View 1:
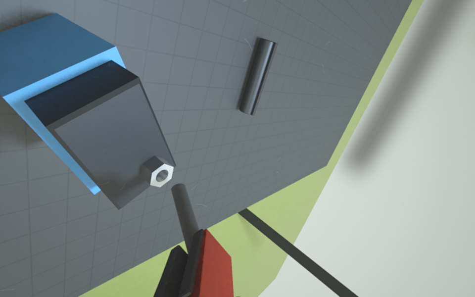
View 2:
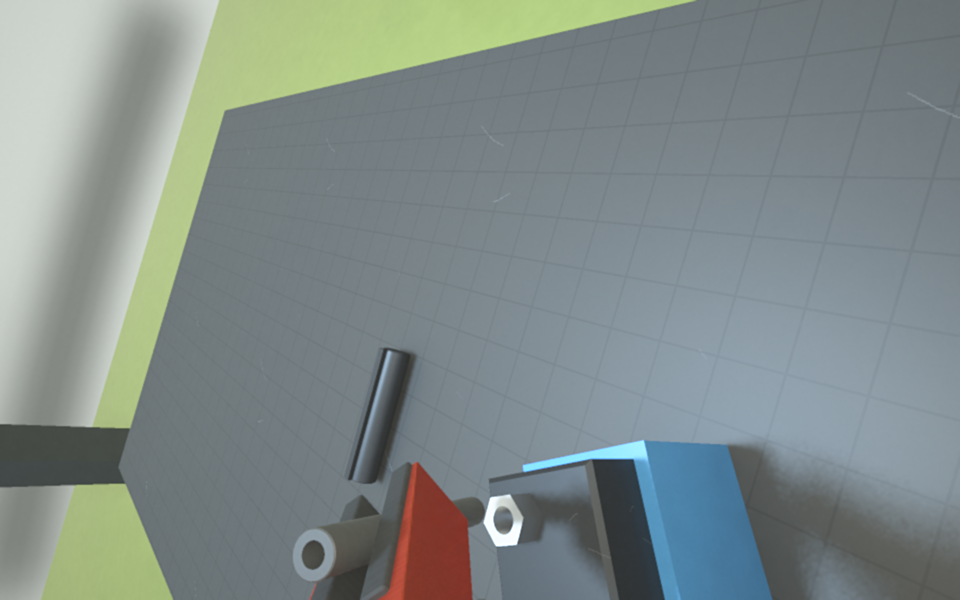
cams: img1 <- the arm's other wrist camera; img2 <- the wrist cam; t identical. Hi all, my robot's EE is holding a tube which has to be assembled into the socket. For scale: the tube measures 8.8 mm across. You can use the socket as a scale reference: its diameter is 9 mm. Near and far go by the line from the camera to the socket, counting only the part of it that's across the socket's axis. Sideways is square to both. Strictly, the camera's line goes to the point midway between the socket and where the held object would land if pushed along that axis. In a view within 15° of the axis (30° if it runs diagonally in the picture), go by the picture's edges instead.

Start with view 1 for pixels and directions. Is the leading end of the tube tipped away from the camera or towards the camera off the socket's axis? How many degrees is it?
away, 10°
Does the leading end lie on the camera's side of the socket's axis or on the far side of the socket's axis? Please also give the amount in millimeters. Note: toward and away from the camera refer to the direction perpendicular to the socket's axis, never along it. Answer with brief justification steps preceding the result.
View 1: leading end at [178, 188], socket at [162, 175]
View 2: leading end at [471, 511], socket at [503, 520]
Let g be the gap along the axis, d the offset away from view 1's camera, and s the offset downward in view 1
s ≈ -0.9 mm
In view 1 it looks 12.3 mm out along the axis: 0.77 g + 0.64 d = 12.3
In view 2 it looks -3.9 mm across the axis (down is positive): -0.97 d - 0.22 s = -3.9
Solving: g = 12.5 mm, d = 4.2 mm
Answer: far side, 4.2 mm
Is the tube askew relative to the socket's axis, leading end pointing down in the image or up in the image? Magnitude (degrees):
up, 23°
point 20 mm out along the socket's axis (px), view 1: [182, 194]
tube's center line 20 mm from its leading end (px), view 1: [186, 215]
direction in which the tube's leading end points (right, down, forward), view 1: [-0.37, -0.64, 0.68]
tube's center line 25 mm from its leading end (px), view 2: [441, 519]
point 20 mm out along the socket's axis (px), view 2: [460, 526]
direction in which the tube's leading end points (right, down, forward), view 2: [0.31, 0.27, 0.91]
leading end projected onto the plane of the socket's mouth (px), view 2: [497, 508]
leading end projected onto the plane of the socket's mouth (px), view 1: [166, 177]
